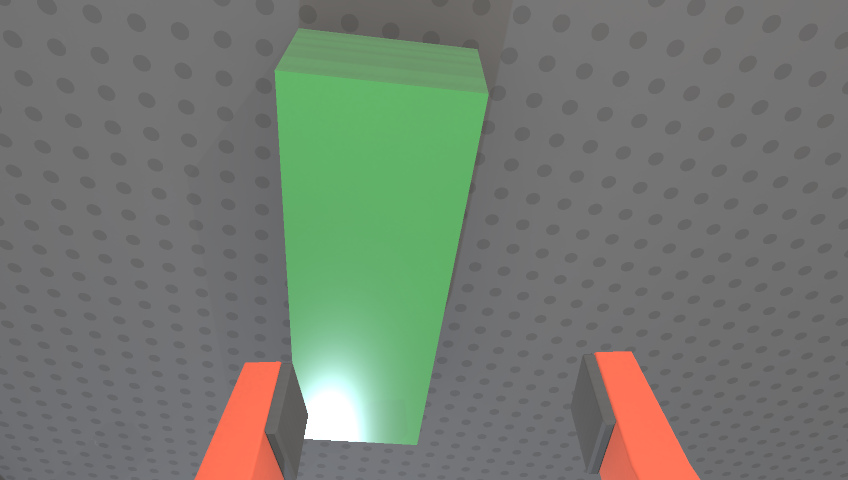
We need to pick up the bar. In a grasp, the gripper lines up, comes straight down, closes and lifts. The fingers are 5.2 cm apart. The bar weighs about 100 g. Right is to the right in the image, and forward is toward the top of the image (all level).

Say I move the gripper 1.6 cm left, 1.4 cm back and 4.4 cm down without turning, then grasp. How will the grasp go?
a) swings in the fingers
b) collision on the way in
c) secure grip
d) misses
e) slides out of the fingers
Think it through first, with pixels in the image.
Open fingertips: (276, 284) and (467, 278)
Their height above the table: 1.2 cm
Way in: clear.
The fingers overlap it by 1.2 cm from their tips.
Width at the pads: 4.1 cm
Once gripped, the pads press on it about 10° from head-on.
Weight: about 100 g
Center of mass: (370, 280), 0.1 cm horizontally from the middle of where it's gripped
The pads can hold that.
Answer: c
